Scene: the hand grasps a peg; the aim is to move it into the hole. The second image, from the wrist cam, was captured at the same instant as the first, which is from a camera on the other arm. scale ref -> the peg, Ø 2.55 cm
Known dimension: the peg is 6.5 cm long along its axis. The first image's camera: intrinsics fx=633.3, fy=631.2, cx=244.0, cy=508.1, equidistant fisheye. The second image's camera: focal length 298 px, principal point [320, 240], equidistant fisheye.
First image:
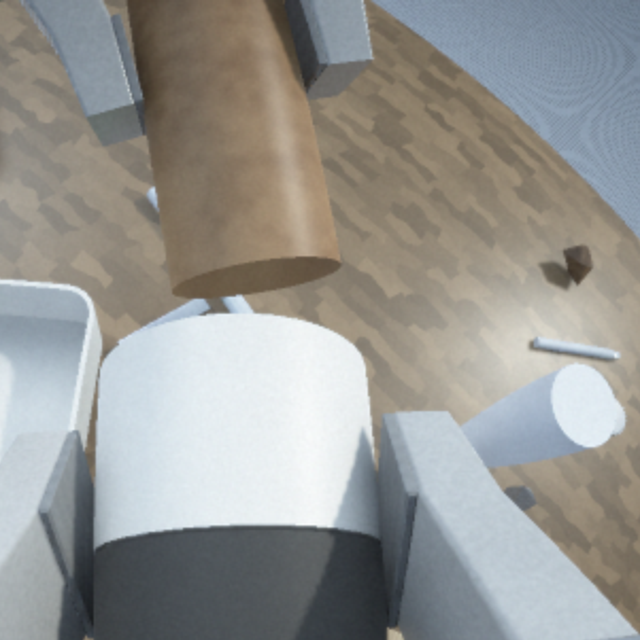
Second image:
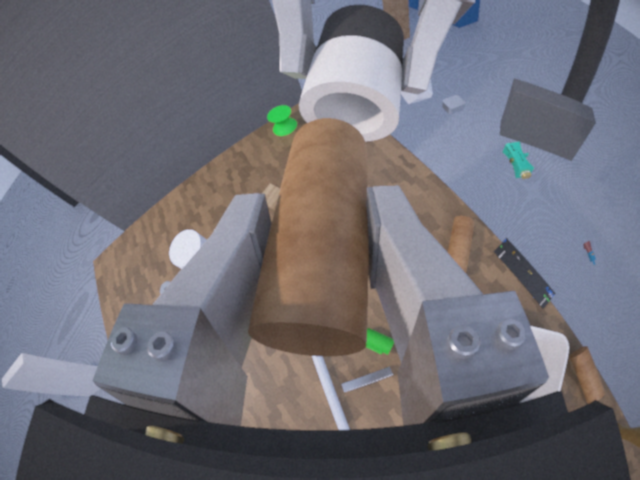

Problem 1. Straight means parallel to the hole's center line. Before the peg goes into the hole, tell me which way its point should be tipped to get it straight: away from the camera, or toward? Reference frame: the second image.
Toward
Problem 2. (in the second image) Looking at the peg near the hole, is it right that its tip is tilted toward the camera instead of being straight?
No
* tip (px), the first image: [256, 279]
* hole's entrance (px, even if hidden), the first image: [232, 381]
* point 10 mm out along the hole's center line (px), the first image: [230, 319]
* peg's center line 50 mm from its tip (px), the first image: [205, 8]
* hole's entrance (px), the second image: [348, 115]
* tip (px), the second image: [329, 149]
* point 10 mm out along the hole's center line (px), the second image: [344, 137]
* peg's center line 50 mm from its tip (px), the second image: [313, 281]
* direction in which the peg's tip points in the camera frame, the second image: [0.09, -0.81, 0.58]
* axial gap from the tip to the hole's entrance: 16.3 mm
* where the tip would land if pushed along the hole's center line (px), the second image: [337, 112]
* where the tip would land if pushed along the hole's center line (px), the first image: [261, 376]
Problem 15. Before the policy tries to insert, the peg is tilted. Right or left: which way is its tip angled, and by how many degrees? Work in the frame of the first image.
Right, 7 degrees
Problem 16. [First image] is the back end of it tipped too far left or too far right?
left
